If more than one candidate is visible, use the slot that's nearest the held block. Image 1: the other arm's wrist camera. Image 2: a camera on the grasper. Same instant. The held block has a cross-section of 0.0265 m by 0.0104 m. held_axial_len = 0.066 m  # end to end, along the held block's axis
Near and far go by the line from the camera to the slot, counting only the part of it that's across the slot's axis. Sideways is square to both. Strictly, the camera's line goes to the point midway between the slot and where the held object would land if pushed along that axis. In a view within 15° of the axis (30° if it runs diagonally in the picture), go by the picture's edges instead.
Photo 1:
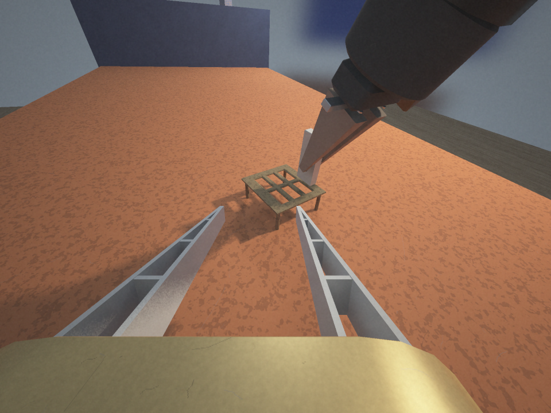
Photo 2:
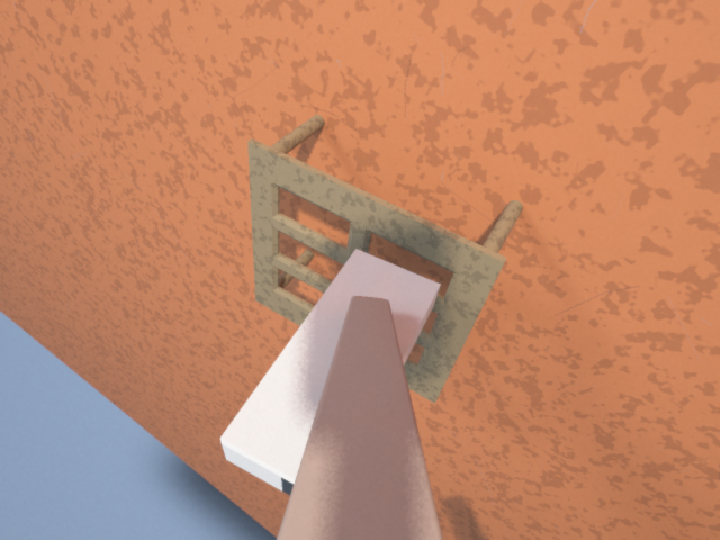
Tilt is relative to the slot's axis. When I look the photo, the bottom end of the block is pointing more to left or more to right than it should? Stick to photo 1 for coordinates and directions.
left
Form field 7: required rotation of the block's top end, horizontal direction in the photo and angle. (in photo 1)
Left, 2°
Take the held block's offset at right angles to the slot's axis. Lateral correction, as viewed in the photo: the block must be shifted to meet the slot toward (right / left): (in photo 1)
Left
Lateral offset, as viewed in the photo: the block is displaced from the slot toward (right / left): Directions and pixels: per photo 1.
Right
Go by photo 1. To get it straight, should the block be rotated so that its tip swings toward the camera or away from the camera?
Toward the camera
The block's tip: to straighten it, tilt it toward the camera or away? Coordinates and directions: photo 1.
Toward, by 4°.
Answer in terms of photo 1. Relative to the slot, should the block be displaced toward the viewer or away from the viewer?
Toward the viewer
